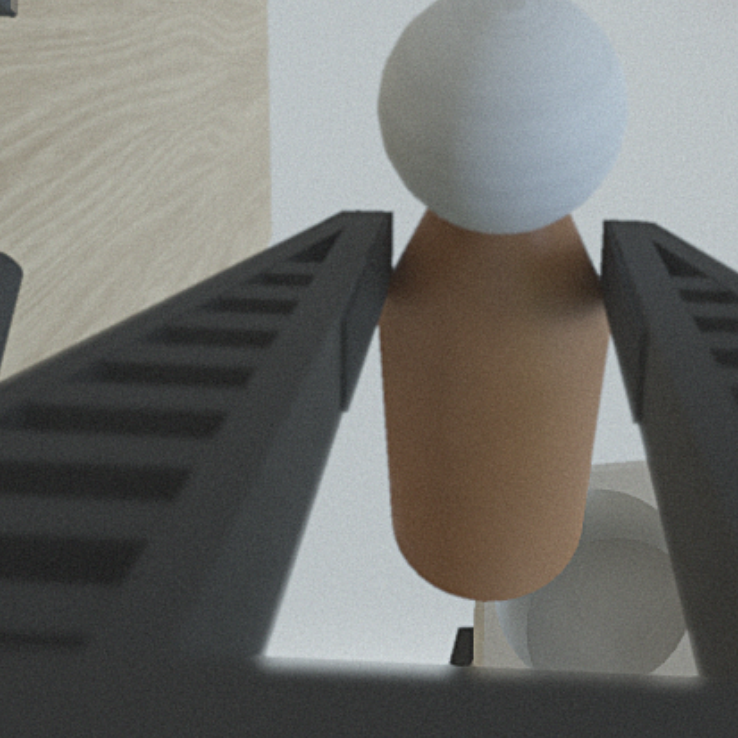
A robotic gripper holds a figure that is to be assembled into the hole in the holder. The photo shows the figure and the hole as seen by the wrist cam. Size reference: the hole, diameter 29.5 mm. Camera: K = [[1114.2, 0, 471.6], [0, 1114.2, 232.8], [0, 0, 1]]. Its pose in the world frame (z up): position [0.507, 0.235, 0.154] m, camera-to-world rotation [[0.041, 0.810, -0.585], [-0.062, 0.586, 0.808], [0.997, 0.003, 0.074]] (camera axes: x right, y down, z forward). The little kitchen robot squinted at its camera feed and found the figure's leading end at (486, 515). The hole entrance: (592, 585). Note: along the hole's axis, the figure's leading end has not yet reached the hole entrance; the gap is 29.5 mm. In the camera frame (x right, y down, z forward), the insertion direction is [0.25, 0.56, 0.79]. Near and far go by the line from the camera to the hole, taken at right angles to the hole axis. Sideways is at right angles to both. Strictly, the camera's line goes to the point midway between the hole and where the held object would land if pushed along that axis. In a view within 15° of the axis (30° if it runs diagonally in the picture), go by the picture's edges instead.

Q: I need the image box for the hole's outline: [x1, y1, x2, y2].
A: [495, 489, 694, 691]
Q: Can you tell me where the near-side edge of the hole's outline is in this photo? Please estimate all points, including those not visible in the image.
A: (649, 674)
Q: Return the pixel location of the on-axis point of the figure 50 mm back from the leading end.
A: (497, 228)
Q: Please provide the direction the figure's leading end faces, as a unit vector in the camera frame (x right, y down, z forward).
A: [-0.01, 0.72, 0.69]
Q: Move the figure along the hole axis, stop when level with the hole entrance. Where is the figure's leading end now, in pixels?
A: (535, 586)
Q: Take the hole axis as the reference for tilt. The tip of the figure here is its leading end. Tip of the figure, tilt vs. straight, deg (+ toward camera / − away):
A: 2.7°
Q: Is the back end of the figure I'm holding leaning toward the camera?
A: No.
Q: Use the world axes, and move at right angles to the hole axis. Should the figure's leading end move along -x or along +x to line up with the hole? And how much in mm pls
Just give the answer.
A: +x, 1 mm
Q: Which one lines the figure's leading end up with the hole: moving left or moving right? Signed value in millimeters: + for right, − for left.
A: 7
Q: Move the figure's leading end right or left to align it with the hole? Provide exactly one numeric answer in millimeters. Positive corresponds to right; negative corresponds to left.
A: 7
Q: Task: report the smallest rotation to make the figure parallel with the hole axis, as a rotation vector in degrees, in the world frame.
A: [16, -3, 10]
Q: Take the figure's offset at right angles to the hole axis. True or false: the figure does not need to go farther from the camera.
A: True
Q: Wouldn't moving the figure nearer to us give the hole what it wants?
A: Yes
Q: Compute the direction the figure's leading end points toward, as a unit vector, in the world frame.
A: [0.18, 0.98, 0.04]
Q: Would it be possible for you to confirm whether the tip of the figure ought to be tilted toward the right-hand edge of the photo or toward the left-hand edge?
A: It ought to be tilted toward the right-hand edge.
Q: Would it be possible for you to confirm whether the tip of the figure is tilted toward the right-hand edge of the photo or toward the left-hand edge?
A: It is tilted toward the left-hand edge.
